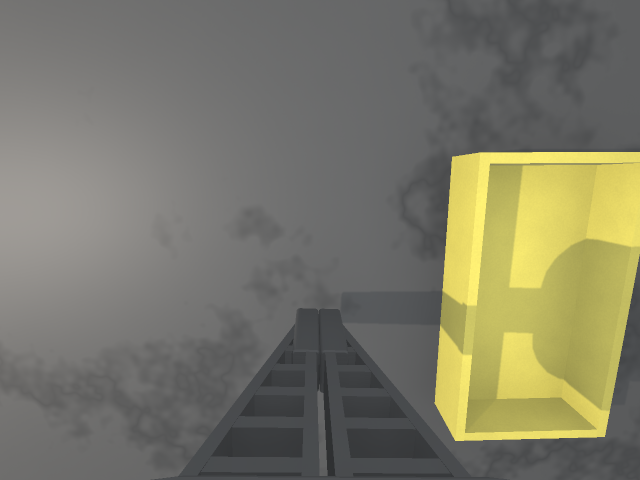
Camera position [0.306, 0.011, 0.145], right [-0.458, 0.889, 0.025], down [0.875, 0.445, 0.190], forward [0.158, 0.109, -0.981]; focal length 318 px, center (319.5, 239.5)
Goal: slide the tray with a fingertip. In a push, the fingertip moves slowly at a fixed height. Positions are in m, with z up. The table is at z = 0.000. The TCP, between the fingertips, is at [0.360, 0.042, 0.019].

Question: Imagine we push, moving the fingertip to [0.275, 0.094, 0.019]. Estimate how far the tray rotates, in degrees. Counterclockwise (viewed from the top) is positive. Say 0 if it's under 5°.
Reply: -27
